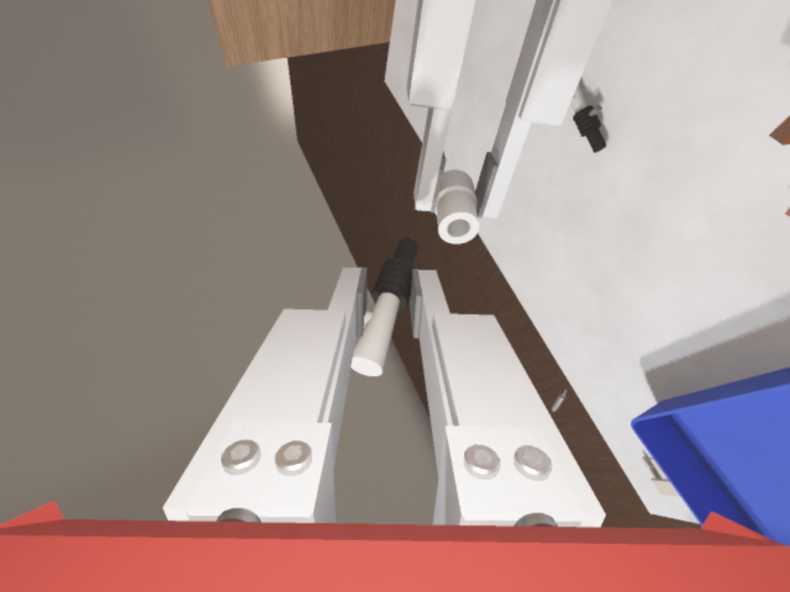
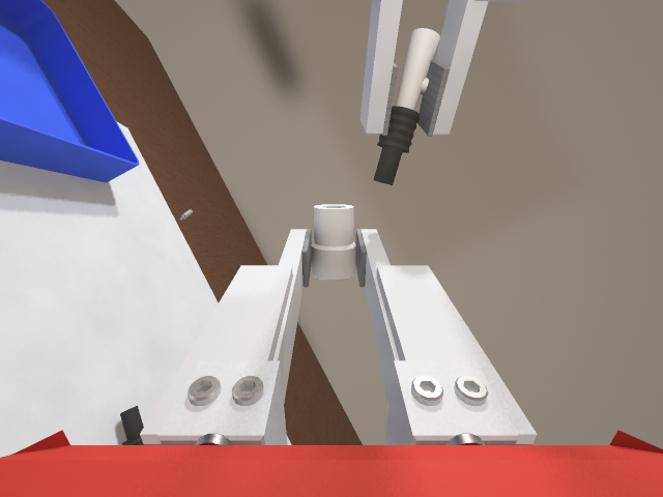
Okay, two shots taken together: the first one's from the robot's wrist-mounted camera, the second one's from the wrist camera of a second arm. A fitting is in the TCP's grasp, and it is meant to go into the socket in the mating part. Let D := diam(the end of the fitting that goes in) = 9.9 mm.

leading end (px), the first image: (408, 246)
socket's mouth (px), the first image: (458, 228)
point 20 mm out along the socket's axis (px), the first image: (463, 257)
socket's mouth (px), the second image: (333, 206)
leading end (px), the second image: (382, 182)
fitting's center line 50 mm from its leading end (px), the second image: (414, 74)
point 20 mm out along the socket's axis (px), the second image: (333, 164)
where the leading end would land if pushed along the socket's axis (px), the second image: (381, 205)
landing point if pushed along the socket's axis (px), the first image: (408, 230)
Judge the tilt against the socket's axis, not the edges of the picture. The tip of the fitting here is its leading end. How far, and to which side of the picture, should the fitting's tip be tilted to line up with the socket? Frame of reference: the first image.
14° to the left
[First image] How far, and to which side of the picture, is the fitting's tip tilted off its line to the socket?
14° to the right
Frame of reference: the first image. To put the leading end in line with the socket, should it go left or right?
right
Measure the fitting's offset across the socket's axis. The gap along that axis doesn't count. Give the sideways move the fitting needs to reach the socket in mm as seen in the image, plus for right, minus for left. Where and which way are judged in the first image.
+24.5 mm
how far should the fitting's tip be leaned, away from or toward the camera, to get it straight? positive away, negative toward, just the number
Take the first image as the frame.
-2°
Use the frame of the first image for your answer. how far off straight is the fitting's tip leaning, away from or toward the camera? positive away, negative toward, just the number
+2°
